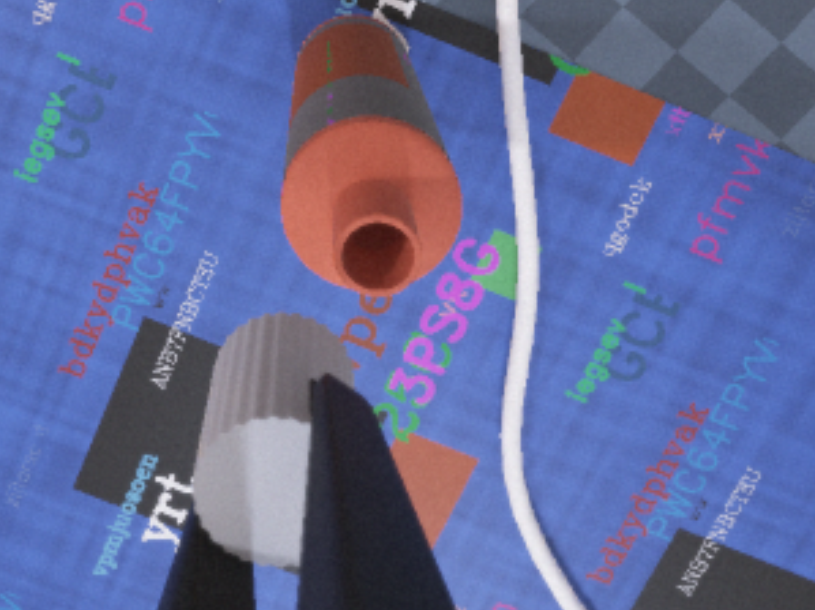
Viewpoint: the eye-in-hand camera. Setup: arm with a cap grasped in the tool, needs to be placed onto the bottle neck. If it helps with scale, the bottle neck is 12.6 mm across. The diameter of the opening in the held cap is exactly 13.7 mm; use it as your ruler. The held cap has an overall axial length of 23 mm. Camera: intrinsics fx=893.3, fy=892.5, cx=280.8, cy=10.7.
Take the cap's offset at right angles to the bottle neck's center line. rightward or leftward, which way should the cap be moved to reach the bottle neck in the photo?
rightward
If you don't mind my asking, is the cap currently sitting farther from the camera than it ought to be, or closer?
farther
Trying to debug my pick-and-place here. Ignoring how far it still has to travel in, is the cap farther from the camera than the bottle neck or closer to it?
Farther
